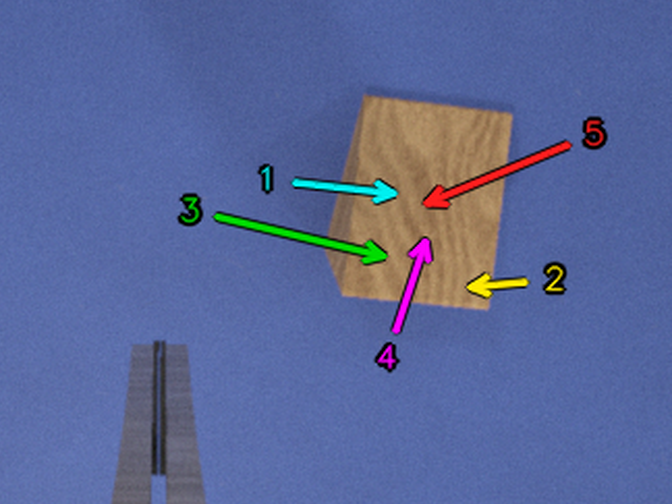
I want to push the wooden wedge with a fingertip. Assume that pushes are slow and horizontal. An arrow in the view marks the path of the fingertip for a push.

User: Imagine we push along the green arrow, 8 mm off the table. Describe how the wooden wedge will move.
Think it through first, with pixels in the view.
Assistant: The push goes from [217, 216] to [383, 256].
In the view, it goes mostly right.
The center of mass is at [414, 218]. Projected to the push's height, it's at [411, 213].
The push's line passes below the center of mass.
Pushing right, below the center of mass, turns it counterclockwise.
Answer: It slides, and turns counterclockwise by about 25° (seen from above).
